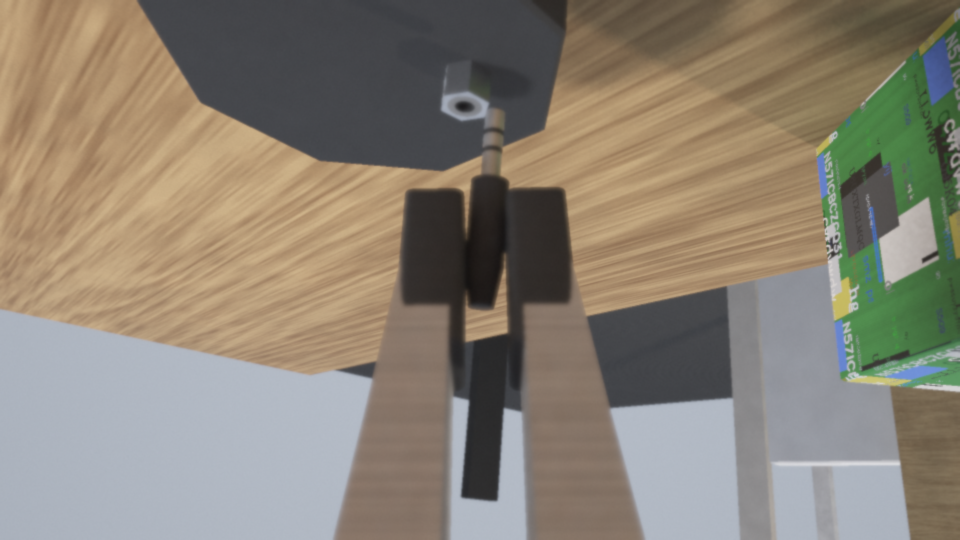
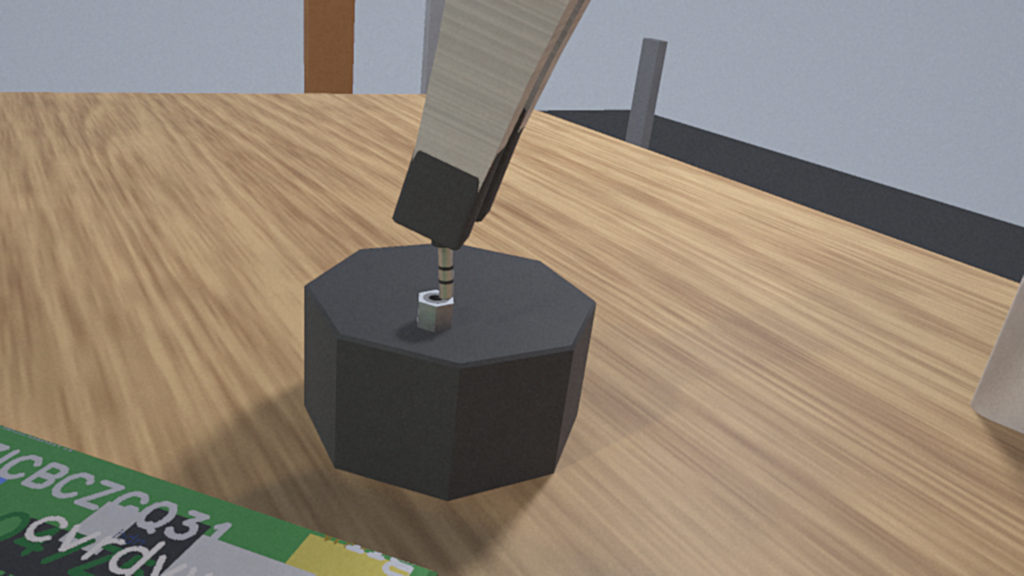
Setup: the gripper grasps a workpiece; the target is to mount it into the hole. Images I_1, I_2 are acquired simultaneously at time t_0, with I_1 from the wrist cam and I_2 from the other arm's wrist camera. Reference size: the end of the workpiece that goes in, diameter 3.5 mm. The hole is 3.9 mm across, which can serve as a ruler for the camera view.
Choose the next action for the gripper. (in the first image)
Swing the workpiece's tail end 5° closer to the camera, pivoting on its tip. Shift the workpiece 6 mm left and 5 mm farther from the camera. Then guide it straight in.
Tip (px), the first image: [495, 110]
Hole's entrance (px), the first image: [464, 106]
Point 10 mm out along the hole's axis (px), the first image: [460, 152]
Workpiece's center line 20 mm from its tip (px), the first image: [487, 213]
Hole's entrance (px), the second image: [436, 298]
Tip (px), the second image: [446, 298]
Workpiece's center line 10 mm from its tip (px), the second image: [445, 259]
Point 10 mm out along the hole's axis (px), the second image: [438, 261]
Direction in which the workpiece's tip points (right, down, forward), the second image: [-0.02, 0.92, 0.38]
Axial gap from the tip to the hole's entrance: 3 mm
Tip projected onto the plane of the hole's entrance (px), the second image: [445, 311]
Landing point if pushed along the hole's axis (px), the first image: [496, 94]
